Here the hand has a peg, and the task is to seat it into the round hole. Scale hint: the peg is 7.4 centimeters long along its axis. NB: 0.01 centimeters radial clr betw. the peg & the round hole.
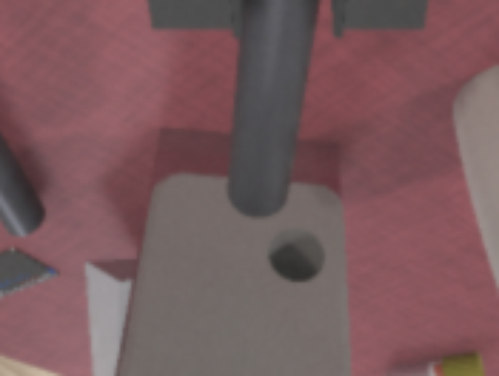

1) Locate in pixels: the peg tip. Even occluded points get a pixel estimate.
(257, 190)
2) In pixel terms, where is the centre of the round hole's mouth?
(296, 254)
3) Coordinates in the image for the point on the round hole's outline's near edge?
(291, 281)
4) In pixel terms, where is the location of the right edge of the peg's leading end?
(287, 196)
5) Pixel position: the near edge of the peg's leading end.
(251, 217)
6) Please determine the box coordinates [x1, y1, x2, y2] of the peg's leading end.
[227, 165, 288, 218]
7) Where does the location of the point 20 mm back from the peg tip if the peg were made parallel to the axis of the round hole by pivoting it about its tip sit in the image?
(267, 129)
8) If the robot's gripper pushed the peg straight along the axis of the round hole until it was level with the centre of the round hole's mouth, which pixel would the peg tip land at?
(248, 248)
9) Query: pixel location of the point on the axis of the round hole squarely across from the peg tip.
(310, 197)
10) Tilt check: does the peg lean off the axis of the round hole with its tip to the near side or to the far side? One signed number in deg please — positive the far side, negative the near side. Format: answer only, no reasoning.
-1
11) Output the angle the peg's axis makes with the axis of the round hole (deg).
2
